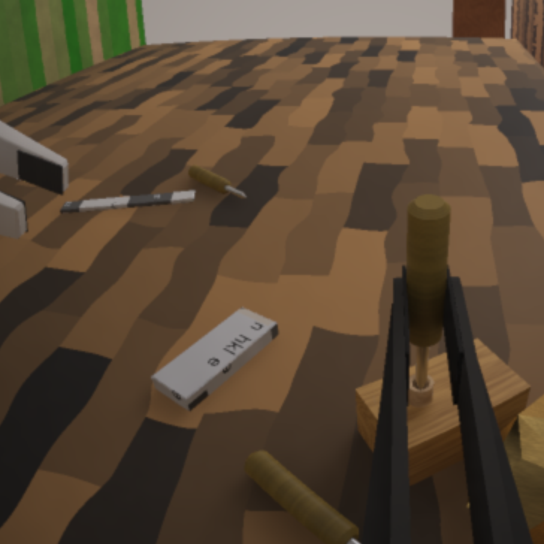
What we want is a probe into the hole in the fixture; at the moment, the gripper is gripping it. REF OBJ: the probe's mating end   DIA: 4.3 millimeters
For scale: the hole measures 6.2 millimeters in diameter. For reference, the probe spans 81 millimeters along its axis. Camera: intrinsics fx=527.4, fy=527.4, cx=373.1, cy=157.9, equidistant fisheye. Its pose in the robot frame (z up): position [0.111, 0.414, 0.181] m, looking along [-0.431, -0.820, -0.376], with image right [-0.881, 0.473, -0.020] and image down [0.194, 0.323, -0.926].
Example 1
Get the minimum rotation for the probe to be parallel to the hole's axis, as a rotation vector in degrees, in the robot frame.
[4, -2, 0]

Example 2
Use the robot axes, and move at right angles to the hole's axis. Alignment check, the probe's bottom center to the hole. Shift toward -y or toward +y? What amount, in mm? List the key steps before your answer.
Move to the right ≈ -0.1 mm, along [-0.83, 0.56, 0.00]
Move further from the camera ≈ 4.0 mm, along [-0.56, -0.83, 0.00]
y: -0.1 × 0.56 + 4.0 × -0.83 = -3.4 mm
So: -y, 3.4 mm

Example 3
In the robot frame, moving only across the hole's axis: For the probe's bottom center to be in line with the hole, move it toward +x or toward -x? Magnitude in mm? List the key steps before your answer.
Move to the right ≈ -0.1 mm, along [-0.83, 0.56, 0.00]
Move further from the camera ≈ 4.0 mm, along [-0.56, -0.83, 0.00]
x: -0.1 × -0.83 + 4.0 × -0.56 = -2.2 mm
So: -x, 2.2 mm

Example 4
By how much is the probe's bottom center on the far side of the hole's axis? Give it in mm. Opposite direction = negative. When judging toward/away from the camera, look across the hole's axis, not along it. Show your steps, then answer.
Bottom at (420, 389), hole at (420, 382)
Gap along the axis ≈ 0.2 mm
Pushed straight in, it lands at (420, 390)
Its miss has a component of 7.7 px nearer to the camera
Scale that way ≈ 1.93 px/mm
Offset = 7.7 / 1.93 = 4.0 mm
So: -4.0

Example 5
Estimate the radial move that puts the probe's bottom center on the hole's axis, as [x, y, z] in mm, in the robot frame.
[-2.1, -3.4, 0.0]

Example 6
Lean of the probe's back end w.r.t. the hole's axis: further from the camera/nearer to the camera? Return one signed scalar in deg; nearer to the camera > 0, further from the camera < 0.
4

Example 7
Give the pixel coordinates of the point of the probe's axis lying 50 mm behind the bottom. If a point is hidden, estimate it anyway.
(425, 287)

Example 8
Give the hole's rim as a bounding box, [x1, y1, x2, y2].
[412, 376, 428, 388]

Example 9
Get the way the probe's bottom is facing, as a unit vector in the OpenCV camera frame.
[0.02, 0.90, 0.44]

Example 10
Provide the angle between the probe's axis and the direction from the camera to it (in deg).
39°

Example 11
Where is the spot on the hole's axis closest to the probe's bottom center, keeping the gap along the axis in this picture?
(420, 382)
